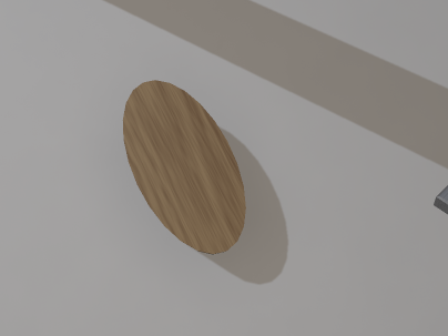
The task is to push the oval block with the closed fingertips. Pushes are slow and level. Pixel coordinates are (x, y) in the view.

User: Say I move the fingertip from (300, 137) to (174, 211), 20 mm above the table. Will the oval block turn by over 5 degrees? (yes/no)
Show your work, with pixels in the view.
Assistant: In the view, it goes mostly left.
The center of mass is at (184, 168).
The push's line passes below the center of mass.
Pushing left, below the center of mass, turns it clockwise.
Answer: yes
